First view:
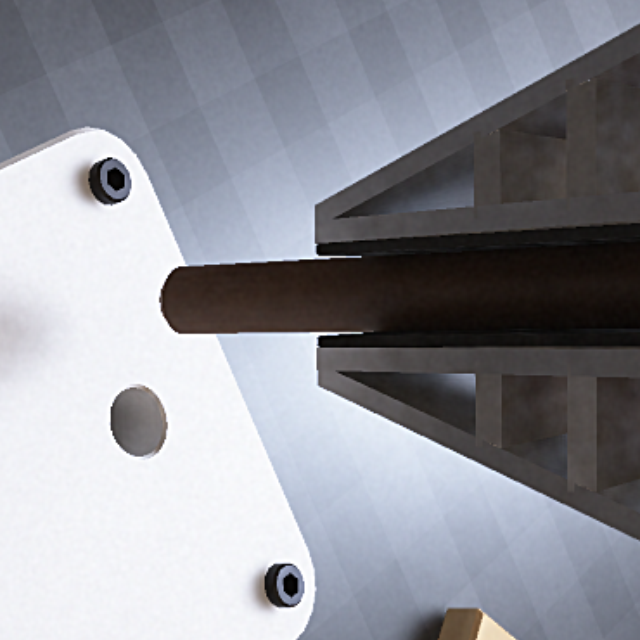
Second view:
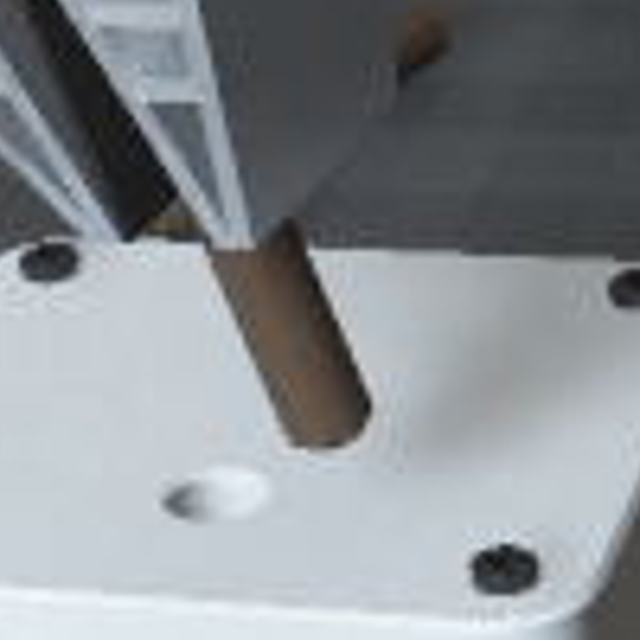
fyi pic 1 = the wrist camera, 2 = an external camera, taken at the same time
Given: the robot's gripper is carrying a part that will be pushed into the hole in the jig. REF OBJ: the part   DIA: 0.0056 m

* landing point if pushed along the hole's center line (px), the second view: [345, 528]
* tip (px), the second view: [334, 432]
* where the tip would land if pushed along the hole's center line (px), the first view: [120, 314]

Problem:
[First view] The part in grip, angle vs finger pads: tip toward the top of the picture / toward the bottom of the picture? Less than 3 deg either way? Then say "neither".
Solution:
neither
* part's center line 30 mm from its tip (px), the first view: [554, 287]
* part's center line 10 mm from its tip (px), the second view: [274, 294]
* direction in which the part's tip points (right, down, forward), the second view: [0.40, 0.86, 0.32]
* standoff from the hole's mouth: 6.5 mm
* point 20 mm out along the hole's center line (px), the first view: [323, 391]
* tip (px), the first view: [172, 300]

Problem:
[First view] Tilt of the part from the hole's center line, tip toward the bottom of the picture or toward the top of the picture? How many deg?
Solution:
up, 11 deg

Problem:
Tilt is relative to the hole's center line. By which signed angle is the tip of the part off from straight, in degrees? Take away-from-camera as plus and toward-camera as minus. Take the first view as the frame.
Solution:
-11°

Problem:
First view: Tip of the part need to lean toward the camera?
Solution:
No
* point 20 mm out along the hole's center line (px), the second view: [178, 199]
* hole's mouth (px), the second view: [215, 495]
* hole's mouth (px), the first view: [138, 421]

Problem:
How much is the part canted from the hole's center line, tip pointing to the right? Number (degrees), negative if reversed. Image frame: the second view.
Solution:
15

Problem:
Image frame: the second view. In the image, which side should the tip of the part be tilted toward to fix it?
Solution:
Left

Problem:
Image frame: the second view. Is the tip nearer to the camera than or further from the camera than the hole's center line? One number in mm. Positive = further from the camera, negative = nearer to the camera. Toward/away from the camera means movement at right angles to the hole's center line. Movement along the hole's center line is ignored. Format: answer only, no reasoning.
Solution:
-5.8
